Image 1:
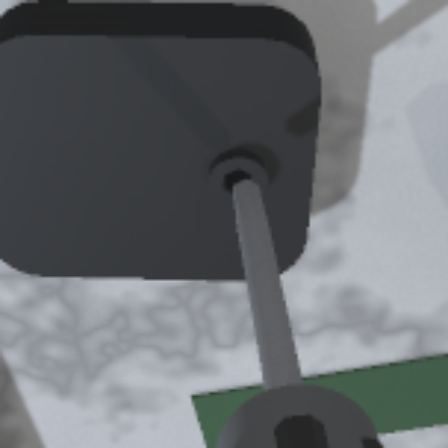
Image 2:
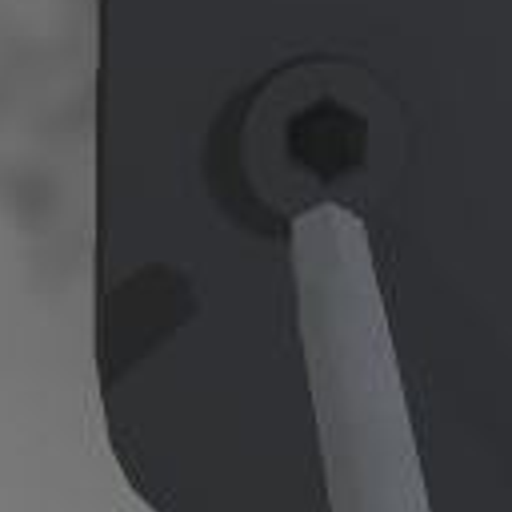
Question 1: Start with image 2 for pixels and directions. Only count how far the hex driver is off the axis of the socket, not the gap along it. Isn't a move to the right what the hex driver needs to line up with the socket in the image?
Yes

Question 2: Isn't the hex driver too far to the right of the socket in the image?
No

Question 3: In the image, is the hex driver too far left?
Yes

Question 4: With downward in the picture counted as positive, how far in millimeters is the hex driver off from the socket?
+4 mm

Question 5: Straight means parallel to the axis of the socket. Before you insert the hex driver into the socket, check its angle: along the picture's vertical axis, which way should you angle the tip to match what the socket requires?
Down
